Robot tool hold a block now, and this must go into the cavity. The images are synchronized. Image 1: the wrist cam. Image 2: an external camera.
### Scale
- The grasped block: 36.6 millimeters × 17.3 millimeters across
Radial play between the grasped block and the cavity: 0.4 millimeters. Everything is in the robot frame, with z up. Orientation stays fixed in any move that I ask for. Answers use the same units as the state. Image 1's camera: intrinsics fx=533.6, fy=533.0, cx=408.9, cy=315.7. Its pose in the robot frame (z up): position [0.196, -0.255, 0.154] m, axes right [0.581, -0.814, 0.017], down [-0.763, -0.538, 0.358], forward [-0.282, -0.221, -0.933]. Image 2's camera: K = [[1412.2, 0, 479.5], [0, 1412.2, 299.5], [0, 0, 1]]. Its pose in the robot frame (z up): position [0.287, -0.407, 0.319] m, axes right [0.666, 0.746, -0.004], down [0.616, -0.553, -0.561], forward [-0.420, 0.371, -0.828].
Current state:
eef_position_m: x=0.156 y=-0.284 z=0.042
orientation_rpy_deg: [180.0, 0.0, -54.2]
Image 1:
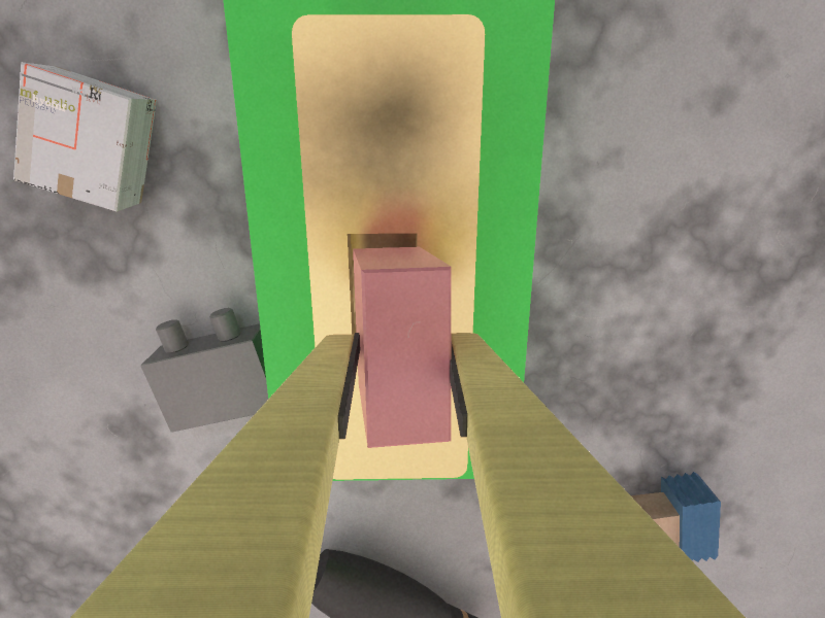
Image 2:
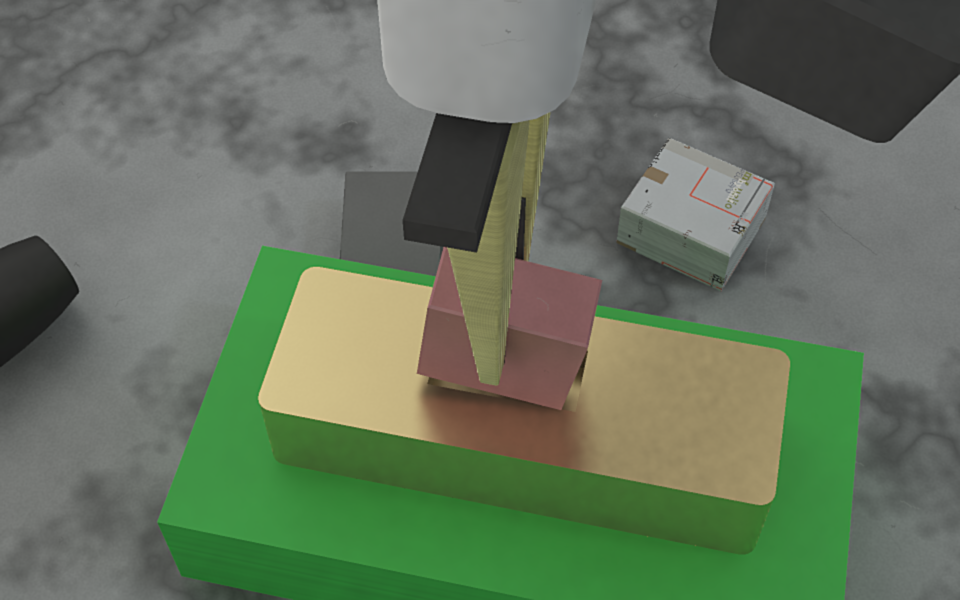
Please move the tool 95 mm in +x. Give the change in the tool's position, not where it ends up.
x=0.095 y=0.000 z=0.000
